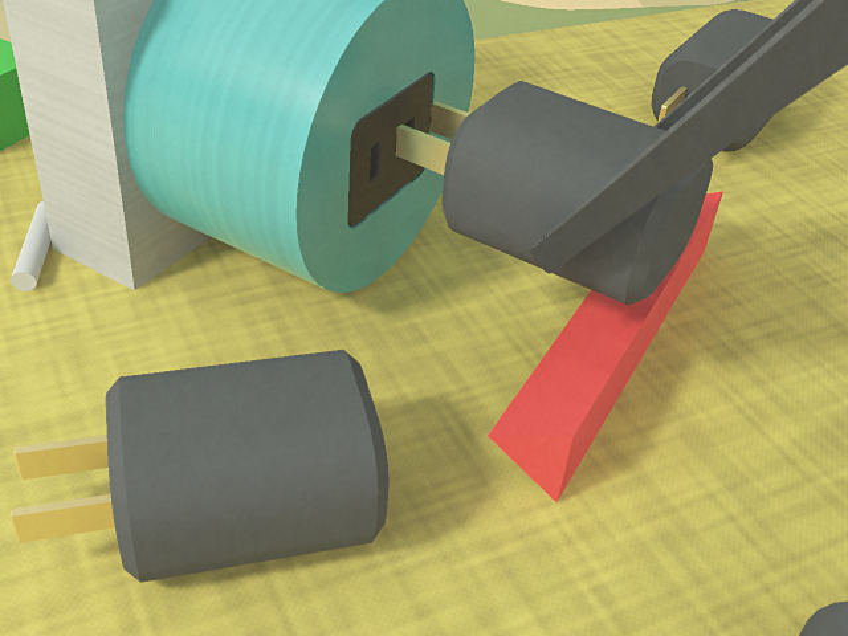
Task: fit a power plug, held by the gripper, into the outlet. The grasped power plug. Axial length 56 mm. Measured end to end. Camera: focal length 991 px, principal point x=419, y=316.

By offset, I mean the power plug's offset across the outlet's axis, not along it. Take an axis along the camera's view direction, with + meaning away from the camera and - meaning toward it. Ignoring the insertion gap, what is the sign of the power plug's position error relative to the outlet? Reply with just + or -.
-

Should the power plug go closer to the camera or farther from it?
Farther

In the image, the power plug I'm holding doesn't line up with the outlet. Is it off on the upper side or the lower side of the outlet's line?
upper

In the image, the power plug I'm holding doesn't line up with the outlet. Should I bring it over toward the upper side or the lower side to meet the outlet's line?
lower

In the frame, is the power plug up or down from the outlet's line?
It's up from the line in the frame.
